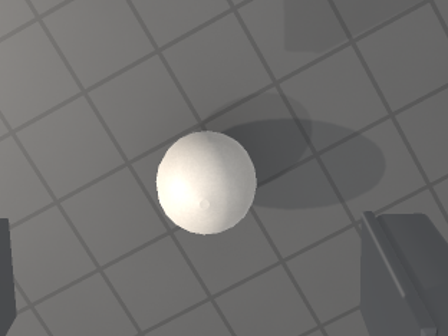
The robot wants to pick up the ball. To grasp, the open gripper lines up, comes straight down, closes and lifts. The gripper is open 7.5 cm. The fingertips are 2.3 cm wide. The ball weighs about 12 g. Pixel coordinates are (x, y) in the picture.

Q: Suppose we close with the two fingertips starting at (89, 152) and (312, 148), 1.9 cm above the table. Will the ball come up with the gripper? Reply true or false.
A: true
